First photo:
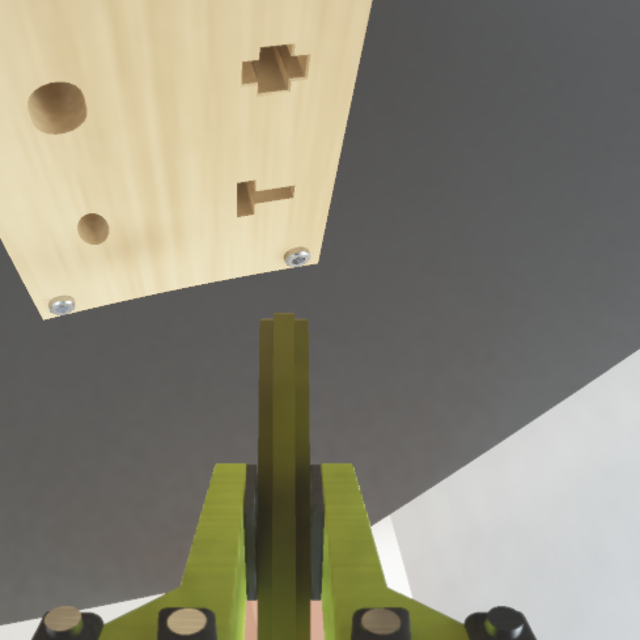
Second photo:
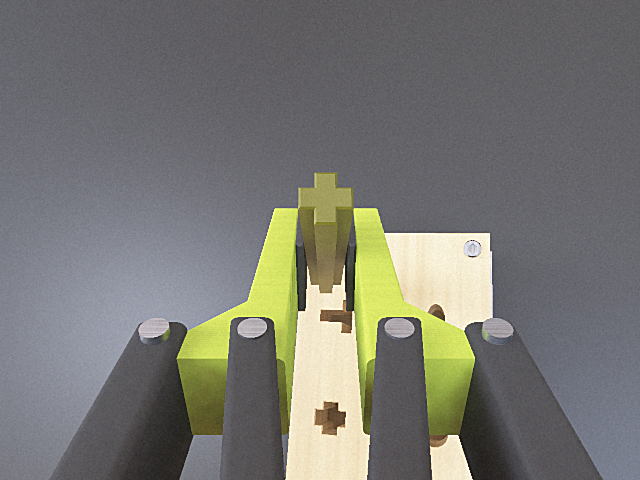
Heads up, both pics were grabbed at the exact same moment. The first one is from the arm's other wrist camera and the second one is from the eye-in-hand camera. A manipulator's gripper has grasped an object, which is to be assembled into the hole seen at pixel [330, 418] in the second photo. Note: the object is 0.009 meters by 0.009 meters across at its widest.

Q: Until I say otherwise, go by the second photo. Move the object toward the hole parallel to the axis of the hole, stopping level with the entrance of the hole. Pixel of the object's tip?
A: (342, 290)

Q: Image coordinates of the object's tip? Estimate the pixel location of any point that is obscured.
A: (325, 278)

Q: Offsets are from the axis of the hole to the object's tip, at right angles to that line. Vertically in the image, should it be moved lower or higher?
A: Lower

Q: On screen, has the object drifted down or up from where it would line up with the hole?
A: Up

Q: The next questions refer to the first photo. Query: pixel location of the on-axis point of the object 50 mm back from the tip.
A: (283, 594)

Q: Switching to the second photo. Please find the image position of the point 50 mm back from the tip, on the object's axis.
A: (325, 236)

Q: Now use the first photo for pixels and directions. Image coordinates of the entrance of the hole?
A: (274, 70)

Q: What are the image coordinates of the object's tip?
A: (283, 322)

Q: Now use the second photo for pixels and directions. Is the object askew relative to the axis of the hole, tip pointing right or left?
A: Left

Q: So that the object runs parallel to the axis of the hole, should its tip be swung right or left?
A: Right

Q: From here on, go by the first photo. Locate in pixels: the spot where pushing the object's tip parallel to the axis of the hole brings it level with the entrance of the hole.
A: (256, 223)

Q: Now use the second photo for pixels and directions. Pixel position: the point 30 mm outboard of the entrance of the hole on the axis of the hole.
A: (304, 427)

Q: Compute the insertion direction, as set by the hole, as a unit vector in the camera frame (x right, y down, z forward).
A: [0.24, 0.24, 0.94]
